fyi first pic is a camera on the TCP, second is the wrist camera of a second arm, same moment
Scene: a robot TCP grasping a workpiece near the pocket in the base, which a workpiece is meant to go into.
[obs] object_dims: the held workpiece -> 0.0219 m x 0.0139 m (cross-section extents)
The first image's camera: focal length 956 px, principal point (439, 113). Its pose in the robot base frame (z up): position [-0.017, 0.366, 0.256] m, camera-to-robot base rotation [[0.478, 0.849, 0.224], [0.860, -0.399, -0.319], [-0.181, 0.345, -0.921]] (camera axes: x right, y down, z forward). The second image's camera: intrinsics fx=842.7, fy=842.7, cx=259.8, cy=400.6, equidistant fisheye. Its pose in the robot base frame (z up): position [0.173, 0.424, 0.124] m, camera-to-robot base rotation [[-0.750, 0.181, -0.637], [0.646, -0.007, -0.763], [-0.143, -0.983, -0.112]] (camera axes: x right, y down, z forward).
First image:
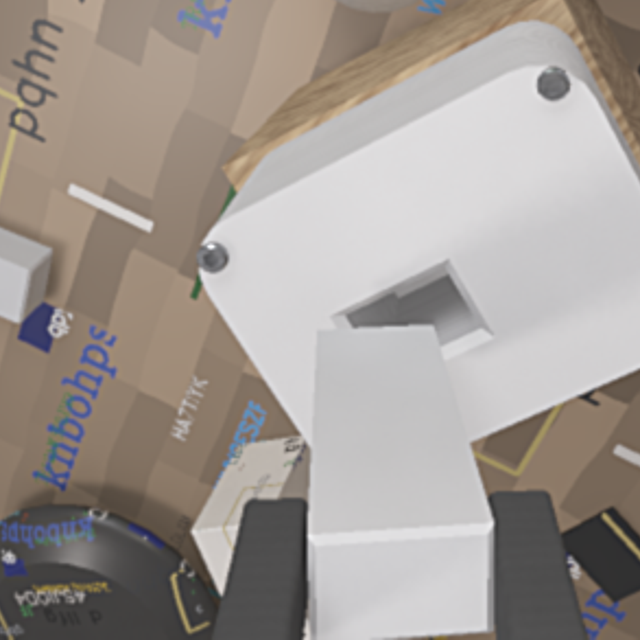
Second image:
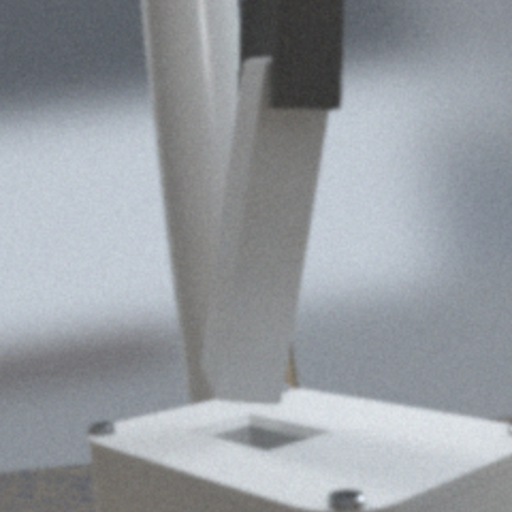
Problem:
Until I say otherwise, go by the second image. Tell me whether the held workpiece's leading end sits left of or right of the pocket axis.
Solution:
left

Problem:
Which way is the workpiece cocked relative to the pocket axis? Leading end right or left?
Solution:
left

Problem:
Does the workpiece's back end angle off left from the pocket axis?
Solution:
no

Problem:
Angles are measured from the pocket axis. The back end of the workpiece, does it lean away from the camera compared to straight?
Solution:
No

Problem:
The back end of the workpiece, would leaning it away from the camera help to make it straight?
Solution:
Yes

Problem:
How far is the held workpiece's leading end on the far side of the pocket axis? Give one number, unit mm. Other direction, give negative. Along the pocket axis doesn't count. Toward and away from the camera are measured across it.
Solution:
5.5

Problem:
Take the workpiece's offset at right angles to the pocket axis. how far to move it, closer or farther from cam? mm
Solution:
closer, 5.5 mm

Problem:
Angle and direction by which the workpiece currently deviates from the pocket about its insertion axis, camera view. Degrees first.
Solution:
29° clockwise

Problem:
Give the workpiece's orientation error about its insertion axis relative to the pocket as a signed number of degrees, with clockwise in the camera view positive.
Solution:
29°
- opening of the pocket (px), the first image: (411, 326)
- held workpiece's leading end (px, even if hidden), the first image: (375, 361)
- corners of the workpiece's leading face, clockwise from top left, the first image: (321, 332), (428, 327), (428, 389), (323, 394)
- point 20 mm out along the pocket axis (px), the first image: (402, 383)
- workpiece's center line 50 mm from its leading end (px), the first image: (392, 498)
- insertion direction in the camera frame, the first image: [0.06, -0.29, 0.96]
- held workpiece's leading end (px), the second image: (238, 386)
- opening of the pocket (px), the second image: (257, 430)
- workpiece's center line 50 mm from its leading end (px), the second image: (272, 159)
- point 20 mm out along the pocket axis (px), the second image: (253, 339)
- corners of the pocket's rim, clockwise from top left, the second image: (197, 429), (249, 416), (320, 431), (268, 447)
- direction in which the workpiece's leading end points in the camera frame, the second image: [-0.15, 0.93, 0.34]
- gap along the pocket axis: 9.0 mm
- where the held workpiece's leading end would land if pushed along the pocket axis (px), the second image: (241, 425)
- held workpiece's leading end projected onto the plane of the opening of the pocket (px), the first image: (381, 337)
